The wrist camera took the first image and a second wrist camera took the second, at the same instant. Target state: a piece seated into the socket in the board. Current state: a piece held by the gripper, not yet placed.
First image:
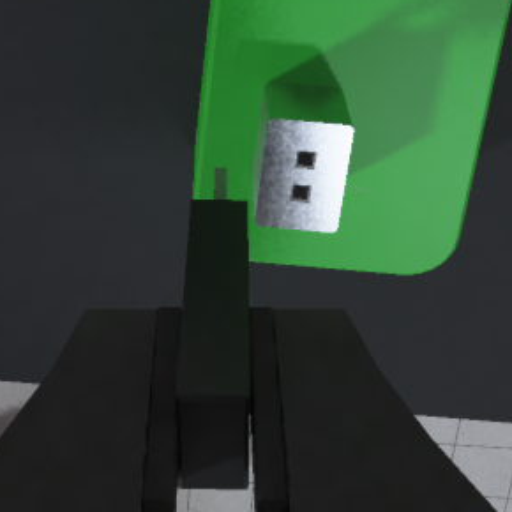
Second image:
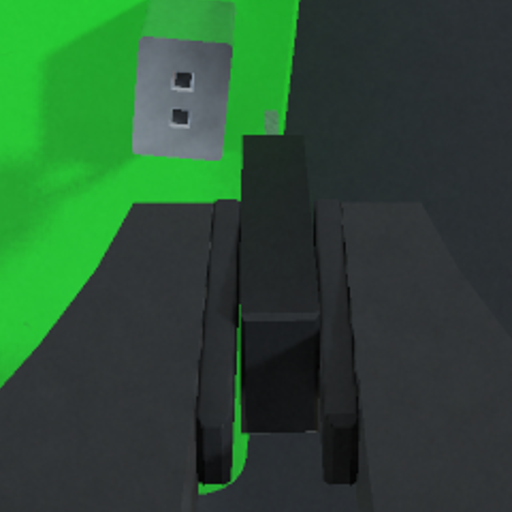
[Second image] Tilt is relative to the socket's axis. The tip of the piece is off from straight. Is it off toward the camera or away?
away

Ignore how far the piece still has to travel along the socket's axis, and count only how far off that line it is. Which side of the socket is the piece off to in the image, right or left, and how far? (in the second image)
Right, 7.5 mm

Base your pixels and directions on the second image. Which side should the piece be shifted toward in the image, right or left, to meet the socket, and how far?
Left, 7.5 mm

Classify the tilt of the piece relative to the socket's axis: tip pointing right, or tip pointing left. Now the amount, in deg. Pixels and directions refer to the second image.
left, 1°
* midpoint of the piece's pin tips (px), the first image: (221, 189)
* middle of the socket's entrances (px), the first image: (303, 176)
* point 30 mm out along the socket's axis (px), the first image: (341, 425)
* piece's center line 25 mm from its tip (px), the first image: (213, 418)
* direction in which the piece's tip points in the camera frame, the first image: [0.02, -0.41, 0.91]
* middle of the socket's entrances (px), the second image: (181, 99)
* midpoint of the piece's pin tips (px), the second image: (271, 136)
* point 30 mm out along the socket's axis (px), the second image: (140, 376)
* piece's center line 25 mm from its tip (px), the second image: (279, 350)
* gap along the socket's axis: 3.9 mm
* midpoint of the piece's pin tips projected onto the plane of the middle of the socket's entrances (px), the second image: (271, 110)
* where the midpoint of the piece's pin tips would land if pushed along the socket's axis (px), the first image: (221, 167)
